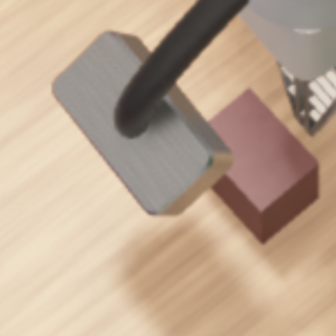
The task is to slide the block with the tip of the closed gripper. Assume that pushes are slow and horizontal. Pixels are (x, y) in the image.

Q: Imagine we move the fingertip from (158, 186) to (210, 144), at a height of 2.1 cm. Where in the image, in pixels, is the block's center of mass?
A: (256, 167)

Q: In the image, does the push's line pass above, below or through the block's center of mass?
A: Above it

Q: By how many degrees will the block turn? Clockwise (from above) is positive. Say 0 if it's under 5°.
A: 18
